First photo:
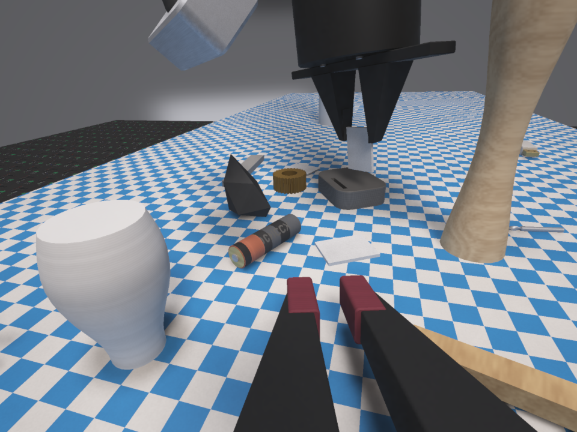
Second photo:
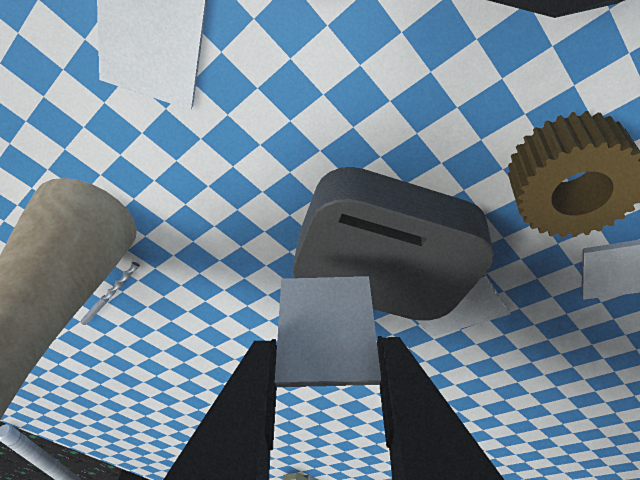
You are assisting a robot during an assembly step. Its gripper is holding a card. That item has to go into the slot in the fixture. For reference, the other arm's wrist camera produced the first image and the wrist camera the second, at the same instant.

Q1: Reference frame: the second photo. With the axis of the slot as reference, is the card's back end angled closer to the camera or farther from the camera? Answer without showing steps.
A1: closer
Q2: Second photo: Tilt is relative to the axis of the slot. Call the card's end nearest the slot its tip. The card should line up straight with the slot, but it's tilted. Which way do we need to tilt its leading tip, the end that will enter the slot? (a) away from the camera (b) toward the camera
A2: b
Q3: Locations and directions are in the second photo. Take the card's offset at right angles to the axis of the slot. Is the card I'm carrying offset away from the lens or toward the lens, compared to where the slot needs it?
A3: It's offset away from the lens.
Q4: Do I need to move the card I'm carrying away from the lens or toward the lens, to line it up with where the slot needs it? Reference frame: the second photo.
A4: I need to move it toward the lens.
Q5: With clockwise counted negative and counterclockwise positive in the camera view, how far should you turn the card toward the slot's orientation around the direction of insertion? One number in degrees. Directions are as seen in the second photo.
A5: -18°
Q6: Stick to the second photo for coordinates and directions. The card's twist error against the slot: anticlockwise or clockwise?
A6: The twist error is anticlockwise.
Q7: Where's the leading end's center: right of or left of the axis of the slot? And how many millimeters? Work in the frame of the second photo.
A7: 15.0 mm left
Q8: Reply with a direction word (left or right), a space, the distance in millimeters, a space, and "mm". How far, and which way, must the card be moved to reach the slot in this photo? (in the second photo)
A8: right 15.0 mm
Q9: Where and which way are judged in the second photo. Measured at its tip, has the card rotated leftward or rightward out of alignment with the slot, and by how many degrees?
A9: Leftward, 7°
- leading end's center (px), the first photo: x=360, y=170
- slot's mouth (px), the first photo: x=338, y=183
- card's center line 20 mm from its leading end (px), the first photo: x=359, y=143
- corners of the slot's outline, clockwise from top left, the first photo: x=330, y=178, x=334, y=177, x=347, y=188, x=343, y=188
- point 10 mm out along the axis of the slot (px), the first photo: x=339, y=171
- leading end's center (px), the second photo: x=325, y=279
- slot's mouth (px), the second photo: x=382, y=230
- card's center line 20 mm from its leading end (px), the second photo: x=326, y=340
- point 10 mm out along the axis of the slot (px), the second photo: x=382, y=256
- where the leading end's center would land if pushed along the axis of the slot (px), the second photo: x=329, y=246
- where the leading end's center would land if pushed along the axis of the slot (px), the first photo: x=359, y=186
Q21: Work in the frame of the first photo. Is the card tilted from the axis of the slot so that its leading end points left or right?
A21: right
